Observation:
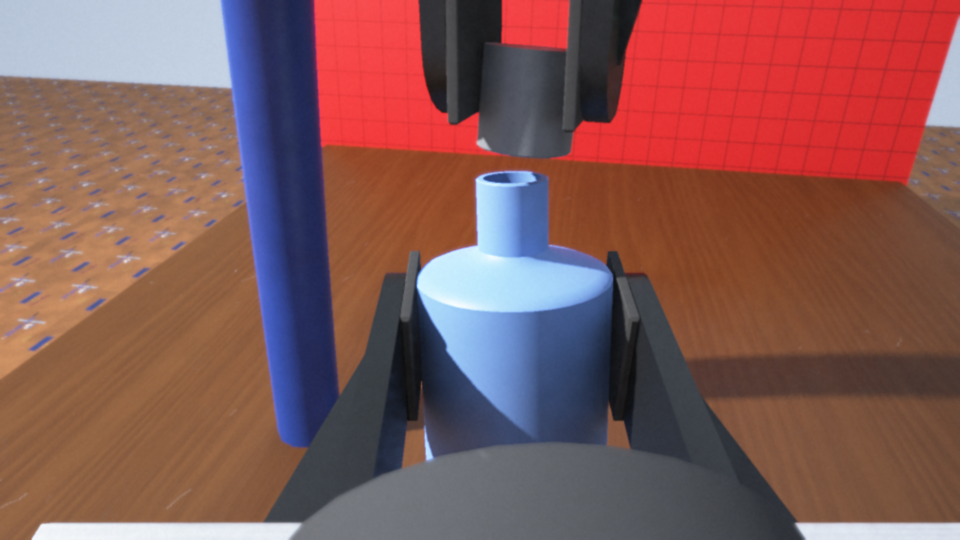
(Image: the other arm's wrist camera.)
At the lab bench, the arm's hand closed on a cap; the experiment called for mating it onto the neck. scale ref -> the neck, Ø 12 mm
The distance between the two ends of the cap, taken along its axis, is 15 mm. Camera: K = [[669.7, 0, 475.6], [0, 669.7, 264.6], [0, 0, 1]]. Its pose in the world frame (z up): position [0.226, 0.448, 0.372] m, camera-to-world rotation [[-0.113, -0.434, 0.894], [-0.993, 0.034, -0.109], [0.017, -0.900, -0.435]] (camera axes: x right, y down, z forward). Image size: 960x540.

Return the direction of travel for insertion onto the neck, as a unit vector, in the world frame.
[-0.14, -0.03, -0.99]
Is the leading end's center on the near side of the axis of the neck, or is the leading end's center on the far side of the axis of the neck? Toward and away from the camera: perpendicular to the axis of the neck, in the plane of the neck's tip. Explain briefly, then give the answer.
Leading end at (523, 148), neck at (512, 177)
Gap along the axis ≈ 5.2 mm
Pushed straight on, it lands at (523, 181)
Its miss has a component of 3.6 px to the near side
Scale that way ≈ 1.17 px/mm
Offset = 3.6 / 1.17 = 3.1 mm
Answer: Near side
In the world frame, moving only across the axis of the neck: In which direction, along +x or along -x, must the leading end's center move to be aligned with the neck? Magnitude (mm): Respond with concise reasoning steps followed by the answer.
Move right ≈ -1.9 mm, along [-0.17, -0.98, 0.05]
Move to the far side ≈ 3.1 mm, along [0.98, -0.17, -0.13]
x: -1.9 × -0.17 + 3.1 × 0.98 = 3.4 mm
Answer: +x, 3.4 mm
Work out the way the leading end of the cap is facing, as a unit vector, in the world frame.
[-0.08, 0.07, -0.99]
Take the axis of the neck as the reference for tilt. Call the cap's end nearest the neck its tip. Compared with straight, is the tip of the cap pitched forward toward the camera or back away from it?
The tip is pitched back away from the camera.
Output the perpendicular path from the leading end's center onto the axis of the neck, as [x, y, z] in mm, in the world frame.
[3.4, 1.3, -0.5]
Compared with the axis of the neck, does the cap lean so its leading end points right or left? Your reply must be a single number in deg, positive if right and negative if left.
-6
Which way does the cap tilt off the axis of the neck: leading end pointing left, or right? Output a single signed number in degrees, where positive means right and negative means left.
-6
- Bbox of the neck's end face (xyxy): [476, 171, 548, 184]
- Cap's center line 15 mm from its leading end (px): (533, 49)
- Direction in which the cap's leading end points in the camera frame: [-0.08, 0.93, 0.35]
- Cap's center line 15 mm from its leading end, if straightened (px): (522, 49)
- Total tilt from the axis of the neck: 7°
